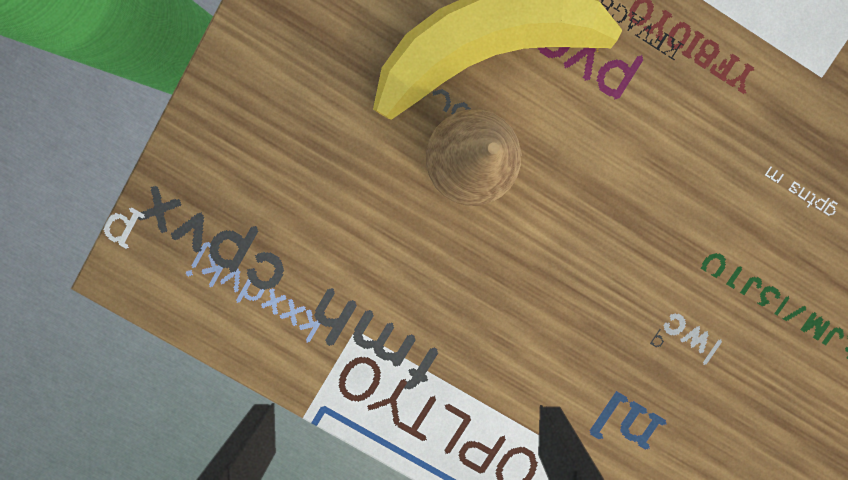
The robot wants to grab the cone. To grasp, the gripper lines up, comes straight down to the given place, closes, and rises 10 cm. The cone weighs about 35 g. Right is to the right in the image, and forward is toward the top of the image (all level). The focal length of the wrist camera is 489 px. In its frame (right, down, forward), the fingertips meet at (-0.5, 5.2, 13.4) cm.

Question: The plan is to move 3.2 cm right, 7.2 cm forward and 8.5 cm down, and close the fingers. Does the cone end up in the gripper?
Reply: Yes

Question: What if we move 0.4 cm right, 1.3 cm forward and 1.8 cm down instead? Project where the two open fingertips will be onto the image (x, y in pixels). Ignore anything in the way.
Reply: (304, 360) and (539, 361)

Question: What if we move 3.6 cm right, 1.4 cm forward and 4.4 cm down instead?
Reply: (411, 328) and (612, 330)

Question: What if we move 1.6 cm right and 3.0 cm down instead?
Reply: (349, 382) and (564, 384)

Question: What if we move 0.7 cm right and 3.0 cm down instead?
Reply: (323, 383) and (539, 384)

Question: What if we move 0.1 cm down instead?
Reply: (276, 426) and (538, 428)

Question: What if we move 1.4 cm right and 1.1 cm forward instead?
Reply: (326, 389) and (592, 391)
